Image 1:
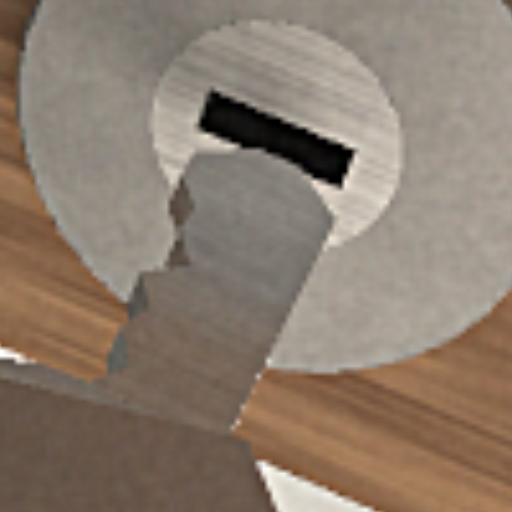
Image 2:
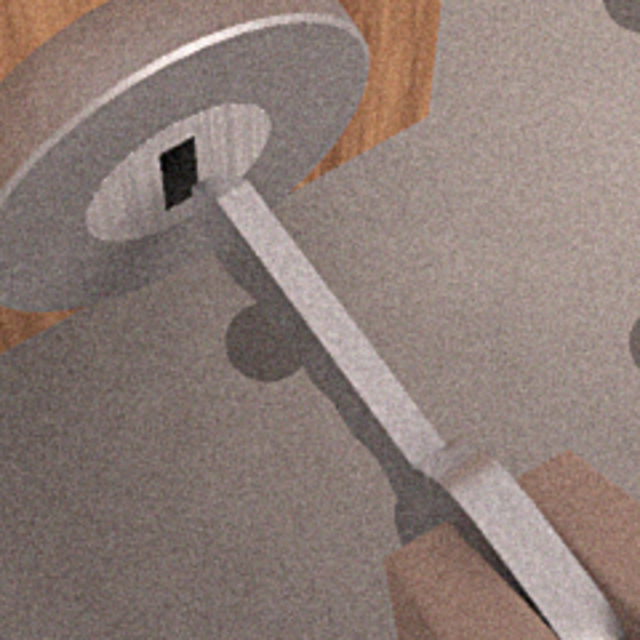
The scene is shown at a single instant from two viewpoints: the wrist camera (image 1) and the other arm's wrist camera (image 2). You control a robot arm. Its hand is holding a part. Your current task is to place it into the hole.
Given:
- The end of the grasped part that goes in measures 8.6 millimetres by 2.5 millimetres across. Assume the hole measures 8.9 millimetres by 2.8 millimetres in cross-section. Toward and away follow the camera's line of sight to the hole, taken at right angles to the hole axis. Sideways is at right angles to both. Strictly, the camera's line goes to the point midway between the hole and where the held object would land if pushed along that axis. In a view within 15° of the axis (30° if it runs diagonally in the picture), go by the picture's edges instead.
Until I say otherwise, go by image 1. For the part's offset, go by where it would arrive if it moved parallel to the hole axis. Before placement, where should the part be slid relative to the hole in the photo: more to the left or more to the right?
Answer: It should be slid more to the left.
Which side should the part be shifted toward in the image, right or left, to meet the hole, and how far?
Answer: Left, 0.8 mm
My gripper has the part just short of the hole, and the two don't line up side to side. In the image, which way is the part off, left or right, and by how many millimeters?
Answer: Right, 0.8 mm
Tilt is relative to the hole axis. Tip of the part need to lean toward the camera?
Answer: No
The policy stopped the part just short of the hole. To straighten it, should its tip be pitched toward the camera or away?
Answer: Its tip should be pitched away from the camera.
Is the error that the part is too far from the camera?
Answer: Yes
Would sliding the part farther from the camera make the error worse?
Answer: Yes
